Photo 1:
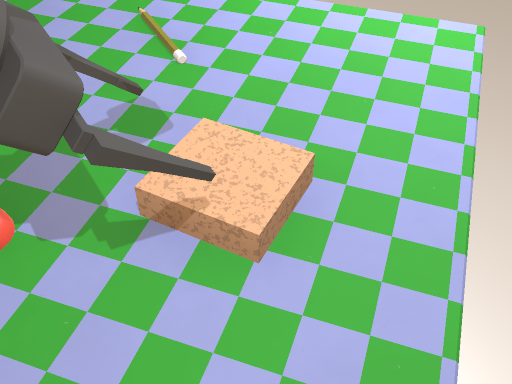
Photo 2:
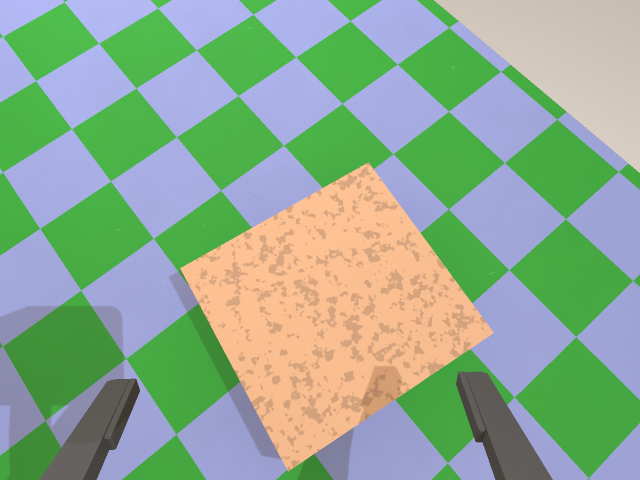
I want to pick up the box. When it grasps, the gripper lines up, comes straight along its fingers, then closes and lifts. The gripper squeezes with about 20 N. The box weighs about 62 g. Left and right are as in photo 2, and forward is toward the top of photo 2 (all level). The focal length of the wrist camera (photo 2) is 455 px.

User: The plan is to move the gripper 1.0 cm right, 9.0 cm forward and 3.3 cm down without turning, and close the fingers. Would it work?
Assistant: No

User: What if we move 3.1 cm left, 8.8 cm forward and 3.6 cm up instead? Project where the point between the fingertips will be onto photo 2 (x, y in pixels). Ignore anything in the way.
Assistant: (188, 62)

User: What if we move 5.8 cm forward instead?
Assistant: (300, 206)
